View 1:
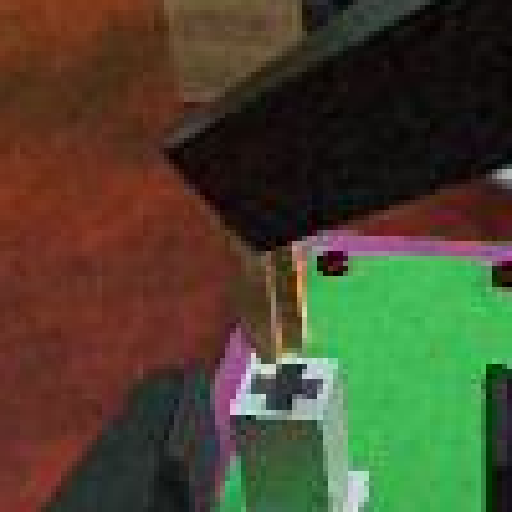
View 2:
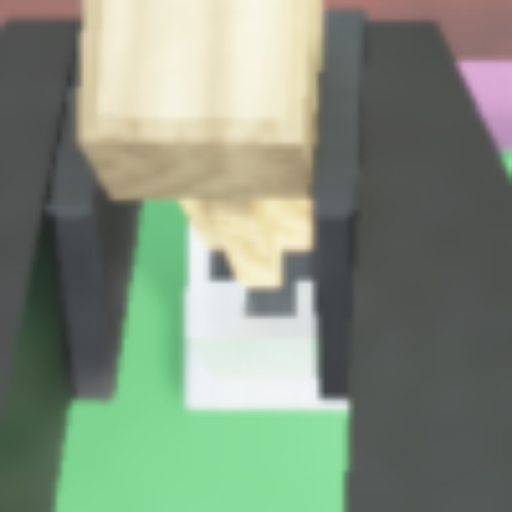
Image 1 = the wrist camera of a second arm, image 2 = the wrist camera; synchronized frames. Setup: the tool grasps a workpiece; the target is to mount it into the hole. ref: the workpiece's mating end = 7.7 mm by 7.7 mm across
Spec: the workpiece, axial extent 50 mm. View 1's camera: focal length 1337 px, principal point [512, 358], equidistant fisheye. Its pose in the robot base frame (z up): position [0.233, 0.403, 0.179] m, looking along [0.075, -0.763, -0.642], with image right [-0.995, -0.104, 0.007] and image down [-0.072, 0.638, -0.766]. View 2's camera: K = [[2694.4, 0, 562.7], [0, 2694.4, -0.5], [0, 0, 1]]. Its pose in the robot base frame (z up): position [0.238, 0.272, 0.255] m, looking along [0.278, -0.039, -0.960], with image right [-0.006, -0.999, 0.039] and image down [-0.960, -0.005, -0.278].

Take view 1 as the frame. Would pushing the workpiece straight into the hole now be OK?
Yes. It's lined up and straight, so guide it straight in.

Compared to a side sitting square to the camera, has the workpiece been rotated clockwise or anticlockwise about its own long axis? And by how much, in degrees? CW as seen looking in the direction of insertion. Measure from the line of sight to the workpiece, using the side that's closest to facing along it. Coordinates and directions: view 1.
Unclear from this view: probably between 38.0° clockwise and 9.0° clockwise. I'd look again from closer, or from another side.
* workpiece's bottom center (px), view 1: [275, 342]
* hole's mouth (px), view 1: [285, 386]
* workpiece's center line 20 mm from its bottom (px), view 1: [257, 200]
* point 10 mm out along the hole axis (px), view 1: [276, 322]
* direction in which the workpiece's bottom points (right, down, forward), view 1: [-0.01, 0.77, 0.64]
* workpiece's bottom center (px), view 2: [262, 229]
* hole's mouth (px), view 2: [271, 255]
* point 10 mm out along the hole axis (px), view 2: [261, 226]
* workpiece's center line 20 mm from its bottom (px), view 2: [238, 163]
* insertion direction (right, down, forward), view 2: [-0.04, 0.28, 0.96]
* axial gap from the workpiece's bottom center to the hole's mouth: 7.1 mm
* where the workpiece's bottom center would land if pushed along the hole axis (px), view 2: [269, 250]
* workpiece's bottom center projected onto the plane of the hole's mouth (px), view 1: [282, 387]
